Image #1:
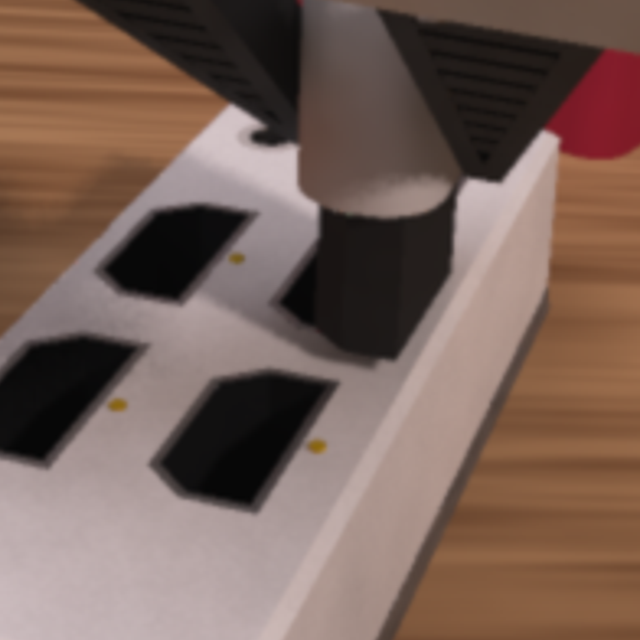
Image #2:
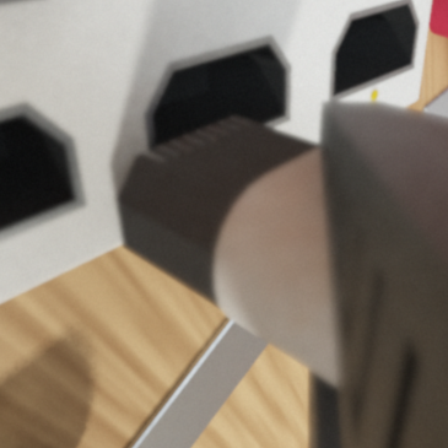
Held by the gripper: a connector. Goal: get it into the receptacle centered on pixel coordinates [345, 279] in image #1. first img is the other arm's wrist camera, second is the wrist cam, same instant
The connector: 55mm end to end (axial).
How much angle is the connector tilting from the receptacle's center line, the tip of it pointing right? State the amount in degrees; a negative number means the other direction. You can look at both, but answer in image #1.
-0.9

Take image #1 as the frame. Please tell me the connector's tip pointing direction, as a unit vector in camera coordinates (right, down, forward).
[-0.05, 0.90, 0.44]

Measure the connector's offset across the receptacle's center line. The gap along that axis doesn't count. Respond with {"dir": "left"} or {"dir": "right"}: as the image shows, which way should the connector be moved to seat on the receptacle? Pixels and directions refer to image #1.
{"dir": "left"}

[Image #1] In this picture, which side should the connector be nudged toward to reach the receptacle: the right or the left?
It should be nudged toward the left.

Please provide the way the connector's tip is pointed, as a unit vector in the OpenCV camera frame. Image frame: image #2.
[-0.73, -0.33, 0.60]

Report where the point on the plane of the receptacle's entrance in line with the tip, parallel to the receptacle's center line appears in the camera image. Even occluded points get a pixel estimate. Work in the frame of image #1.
[380, 322]

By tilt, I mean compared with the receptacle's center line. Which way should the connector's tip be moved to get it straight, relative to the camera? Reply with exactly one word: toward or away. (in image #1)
away

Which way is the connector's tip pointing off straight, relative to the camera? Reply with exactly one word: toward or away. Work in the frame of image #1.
toward

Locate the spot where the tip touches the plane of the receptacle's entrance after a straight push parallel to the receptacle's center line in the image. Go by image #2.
[181, 167]

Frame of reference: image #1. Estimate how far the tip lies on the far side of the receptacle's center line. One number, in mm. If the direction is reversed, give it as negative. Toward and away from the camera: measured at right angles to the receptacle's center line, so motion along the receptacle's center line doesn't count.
-10

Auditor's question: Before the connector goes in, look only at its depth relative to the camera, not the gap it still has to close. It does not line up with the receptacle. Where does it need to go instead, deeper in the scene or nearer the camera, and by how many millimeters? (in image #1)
Deeper in the scene, 10 mm

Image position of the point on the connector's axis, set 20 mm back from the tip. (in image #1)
[389, 150]

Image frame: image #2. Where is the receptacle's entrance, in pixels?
[225, 99]

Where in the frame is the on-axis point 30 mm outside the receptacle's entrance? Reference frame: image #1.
[351, 49]

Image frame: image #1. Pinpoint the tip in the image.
[381, 308]

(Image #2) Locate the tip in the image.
[190, 172]
